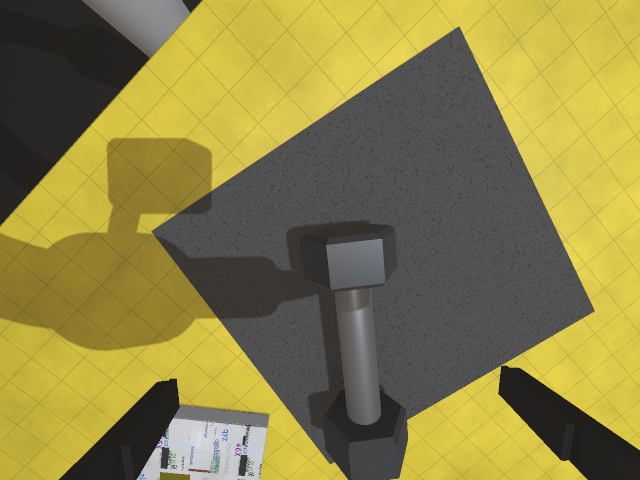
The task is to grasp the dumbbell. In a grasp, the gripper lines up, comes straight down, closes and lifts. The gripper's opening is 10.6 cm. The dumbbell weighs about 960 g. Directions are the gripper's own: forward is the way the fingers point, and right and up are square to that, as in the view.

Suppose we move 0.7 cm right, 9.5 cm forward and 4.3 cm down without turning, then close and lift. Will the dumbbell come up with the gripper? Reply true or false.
true

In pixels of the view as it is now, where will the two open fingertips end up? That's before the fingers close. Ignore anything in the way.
(259, 349) and (412, 344)

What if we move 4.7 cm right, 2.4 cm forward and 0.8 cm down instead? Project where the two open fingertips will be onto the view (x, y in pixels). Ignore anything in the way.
(320, 365) and (565, 356)

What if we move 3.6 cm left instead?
(63, 396) and (392, 383)
